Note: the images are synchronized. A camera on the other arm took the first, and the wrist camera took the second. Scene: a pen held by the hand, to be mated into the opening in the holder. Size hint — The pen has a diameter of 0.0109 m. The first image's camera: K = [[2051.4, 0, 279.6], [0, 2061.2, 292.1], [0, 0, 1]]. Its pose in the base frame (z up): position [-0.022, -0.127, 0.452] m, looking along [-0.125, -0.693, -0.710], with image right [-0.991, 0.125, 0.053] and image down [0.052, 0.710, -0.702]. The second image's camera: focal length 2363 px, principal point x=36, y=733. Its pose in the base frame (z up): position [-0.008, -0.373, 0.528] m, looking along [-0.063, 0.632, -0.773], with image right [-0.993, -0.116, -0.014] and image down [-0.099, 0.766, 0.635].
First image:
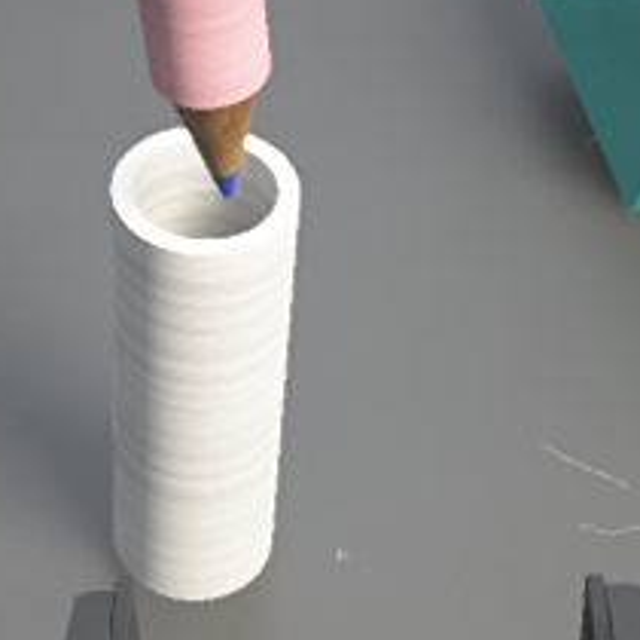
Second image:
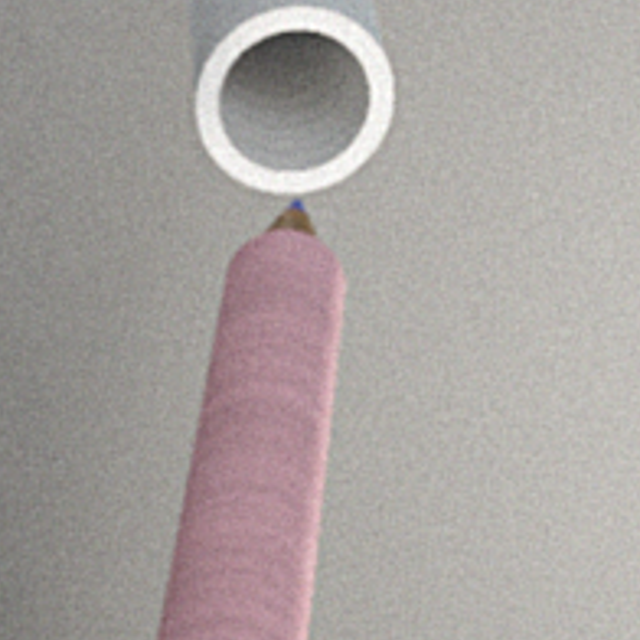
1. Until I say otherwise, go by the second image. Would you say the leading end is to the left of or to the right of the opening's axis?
Left
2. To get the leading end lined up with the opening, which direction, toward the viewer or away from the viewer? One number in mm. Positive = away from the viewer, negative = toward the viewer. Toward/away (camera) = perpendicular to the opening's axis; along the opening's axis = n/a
-7.5
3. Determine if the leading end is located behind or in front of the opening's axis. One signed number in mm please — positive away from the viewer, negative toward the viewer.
7.5
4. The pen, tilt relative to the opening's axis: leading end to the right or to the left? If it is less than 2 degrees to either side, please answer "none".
Right
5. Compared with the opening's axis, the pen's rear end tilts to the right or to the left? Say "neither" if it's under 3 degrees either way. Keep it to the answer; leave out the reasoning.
Left
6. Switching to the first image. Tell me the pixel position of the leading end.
x=227, y=194
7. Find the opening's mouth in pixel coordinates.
x=205, y=188
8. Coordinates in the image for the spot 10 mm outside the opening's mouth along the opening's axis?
x=208, y=112
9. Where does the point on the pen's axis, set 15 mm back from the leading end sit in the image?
x=211, y=76
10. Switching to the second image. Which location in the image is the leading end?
x=296, y=204
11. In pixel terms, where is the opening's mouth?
x=294, y=102
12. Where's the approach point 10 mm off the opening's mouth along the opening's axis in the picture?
x=301, y=148
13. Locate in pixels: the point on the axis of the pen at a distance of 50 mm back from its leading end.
x=254, y=488
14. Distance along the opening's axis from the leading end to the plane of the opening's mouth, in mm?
6.2 mm
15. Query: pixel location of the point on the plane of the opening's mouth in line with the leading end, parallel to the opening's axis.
x=292, y=175
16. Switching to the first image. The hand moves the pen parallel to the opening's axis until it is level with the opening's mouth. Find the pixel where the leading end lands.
x=225, y=240
